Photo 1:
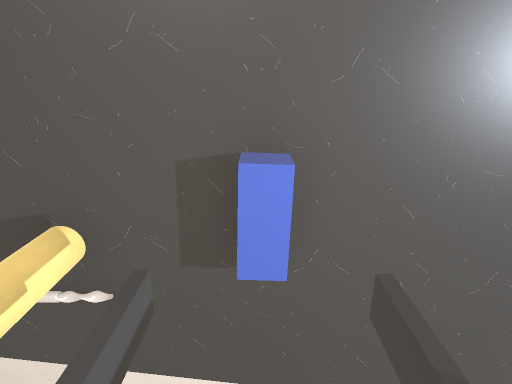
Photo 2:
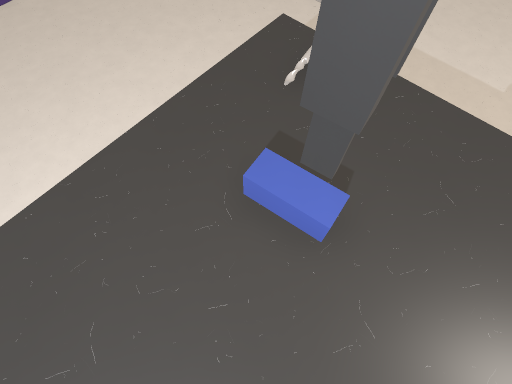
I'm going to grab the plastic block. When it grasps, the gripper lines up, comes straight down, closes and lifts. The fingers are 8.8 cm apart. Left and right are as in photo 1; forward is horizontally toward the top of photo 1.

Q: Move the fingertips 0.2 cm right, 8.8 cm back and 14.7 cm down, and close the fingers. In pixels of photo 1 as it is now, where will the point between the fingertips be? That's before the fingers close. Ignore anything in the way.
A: (261, 274)

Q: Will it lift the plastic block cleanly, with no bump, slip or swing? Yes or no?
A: No

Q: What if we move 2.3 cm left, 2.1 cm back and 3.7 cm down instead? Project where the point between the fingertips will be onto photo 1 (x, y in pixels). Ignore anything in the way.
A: (218, 282)

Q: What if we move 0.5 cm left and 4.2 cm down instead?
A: (251, 243)

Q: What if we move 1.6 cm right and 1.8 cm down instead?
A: (295, 268)

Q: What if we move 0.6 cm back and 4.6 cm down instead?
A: (260, 249)
